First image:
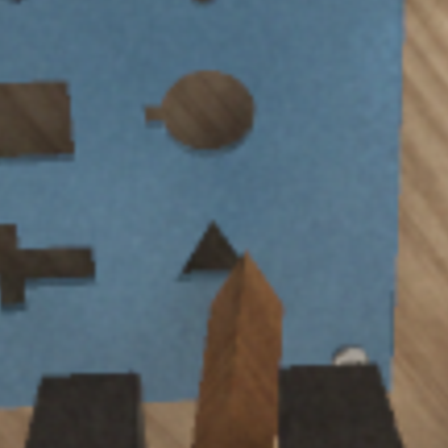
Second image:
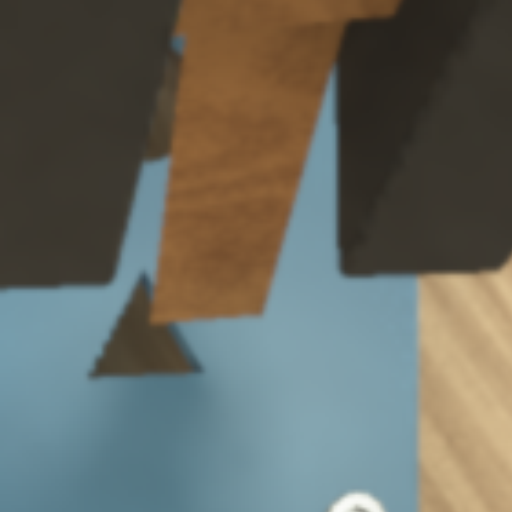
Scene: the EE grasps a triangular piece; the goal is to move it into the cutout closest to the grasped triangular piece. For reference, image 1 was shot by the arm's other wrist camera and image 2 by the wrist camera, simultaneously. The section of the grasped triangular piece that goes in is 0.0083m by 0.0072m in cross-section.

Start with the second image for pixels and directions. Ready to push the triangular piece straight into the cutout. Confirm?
Not yet. Swing the triangular piece's back end 5 degrees to the right, pivoting on its tip. Shift the triangular piece 3 mm to the left and 2 mm nearer to the camera. Then push it straight in.
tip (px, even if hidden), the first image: [246, 284]
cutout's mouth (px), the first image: [214, 260]
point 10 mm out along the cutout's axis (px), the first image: [216, 305]
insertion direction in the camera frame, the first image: [-0.01, -0.52, 0.85]
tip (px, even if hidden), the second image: [205, 289]
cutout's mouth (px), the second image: [144, 340]
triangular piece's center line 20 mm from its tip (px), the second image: [233, 141]
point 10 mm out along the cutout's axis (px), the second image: [164, 280]
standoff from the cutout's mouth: 7 mm
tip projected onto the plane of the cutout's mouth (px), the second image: [189, 329]
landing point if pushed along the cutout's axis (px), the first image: [244, 253]
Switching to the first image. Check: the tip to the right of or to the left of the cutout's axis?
right
